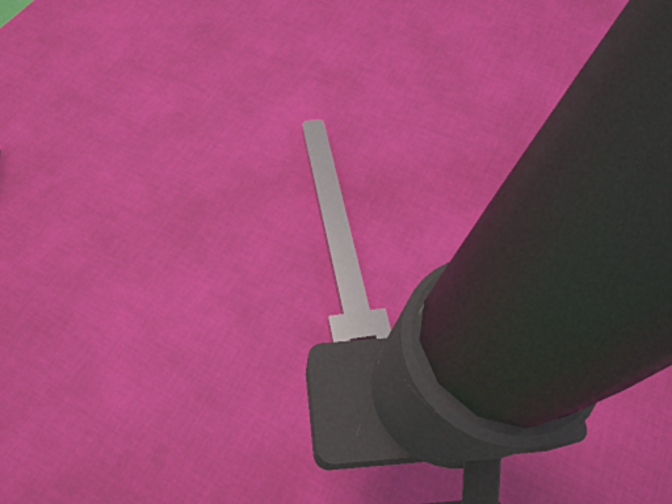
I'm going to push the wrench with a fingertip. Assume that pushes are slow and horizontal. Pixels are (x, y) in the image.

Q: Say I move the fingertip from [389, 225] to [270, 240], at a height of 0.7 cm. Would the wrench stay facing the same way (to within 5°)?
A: No
